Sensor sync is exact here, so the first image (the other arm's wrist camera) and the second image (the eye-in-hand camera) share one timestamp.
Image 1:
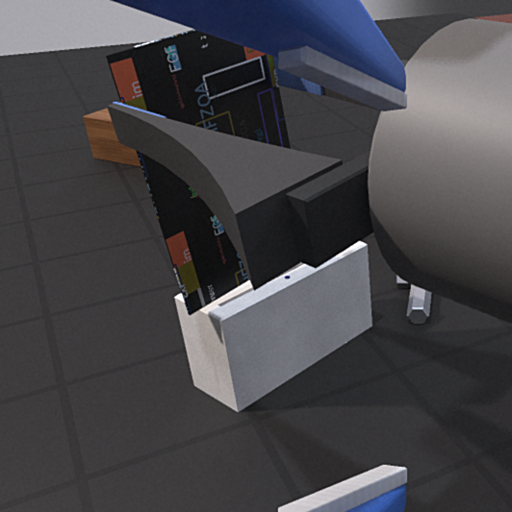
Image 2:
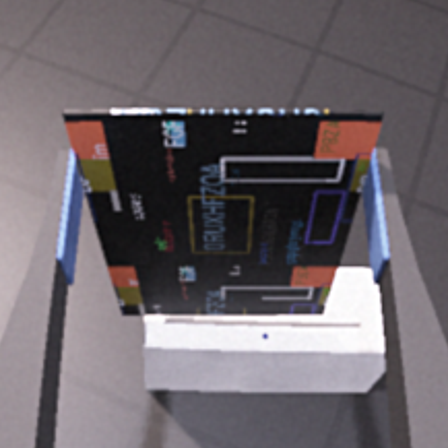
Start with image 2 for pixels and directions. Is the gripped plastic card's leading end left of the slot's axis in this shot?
Yes
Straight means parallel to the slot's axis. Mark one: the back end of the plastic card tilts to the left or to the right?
left
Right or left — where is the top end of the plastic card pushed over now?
It is pushed over to the left.
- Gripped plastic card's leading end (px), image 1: (252, 277)
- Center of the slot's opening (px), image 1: (280, 274)
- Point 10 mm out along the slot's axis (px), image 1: (277, 250)
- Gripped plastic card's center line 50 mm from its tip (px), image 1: (220, 146)
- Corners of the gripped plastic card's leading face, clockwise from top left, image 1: (191, 313), (304, 246), (306, 246), (193, 313)
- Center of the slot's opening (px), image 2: (264, 323)
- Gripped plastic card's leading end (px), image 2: (223, 315)
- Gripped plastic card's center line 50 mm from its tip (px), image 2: (223, 220)
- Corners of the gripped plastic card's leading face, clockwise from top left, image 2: (127, 313), (318, 313), (318, 316), (127, 316)
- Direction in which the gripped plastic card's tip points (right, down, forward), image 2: [0.00, 0.54, 0.84]
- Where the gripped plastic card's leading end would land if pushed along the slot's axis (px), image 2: (221, 320)
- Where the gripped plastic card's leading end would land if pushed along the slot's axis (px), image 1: (254, 286)
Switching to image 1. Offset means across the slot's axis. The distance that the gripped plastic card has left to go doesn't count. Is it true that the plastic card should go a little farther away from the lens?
Yes
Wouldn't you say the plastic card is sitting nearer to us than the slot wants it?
Yes
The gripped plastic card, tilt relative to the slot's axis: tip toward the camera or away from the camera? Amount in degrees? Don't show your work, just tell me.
Away, 3 deg
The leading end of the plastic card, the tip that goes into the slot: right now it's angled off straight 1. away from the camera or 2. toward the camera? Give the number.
1
